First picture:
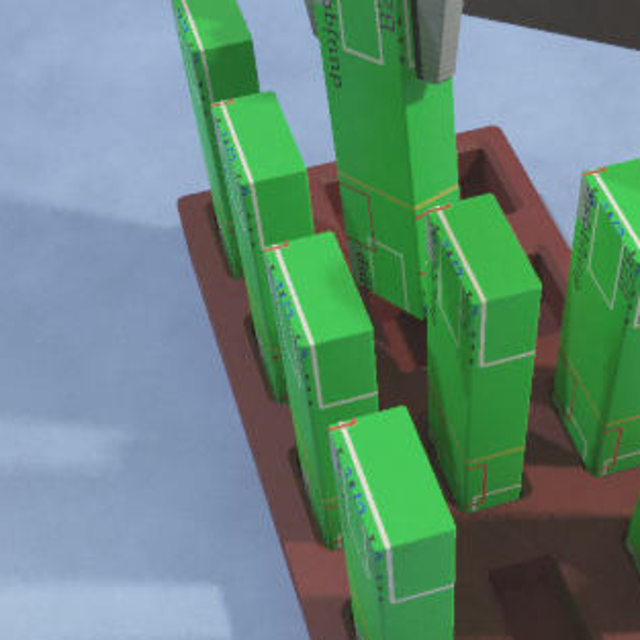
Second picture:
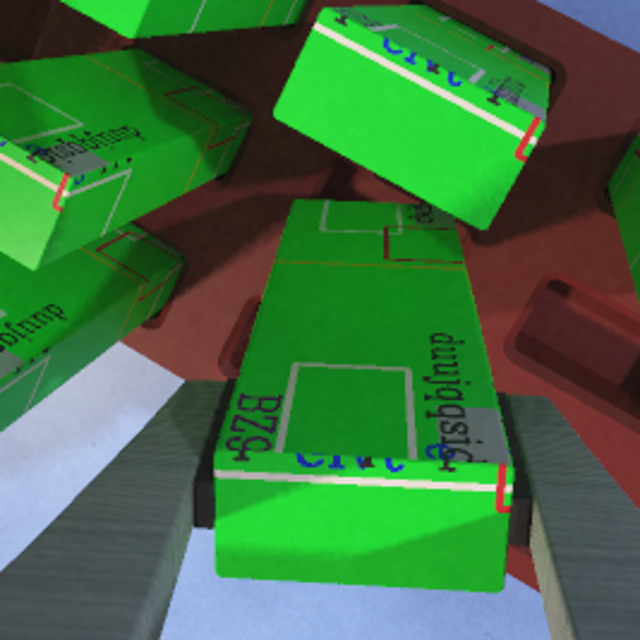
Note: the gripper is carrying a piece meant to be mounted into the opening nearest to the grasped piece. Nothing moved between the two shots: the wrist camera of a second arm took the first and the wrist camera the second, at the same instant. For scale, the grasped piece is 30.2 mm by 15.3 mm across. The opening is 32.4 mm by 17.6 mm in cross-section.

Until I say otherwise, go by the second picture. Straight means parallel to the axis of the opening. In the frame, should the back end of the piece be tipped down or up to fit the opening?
up

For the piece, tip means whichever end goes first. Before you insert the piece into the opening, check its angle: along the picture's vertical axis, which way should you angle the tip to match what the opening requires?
Down

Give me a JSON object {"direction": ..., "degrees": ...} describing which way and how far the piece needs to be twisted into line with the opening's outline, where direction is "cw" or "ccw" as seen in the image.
{"direction": "cw", "degrees": 24}

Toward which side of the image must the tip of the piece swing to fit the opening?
Right

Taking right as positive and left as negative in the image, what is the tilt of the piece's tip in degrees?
-11°

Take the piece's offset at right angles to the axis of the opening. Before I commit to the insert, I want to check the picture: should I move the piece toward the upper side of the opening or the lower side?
Move it toward the lower side in the picture.

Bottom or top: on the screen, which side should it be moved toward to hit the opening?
bottom
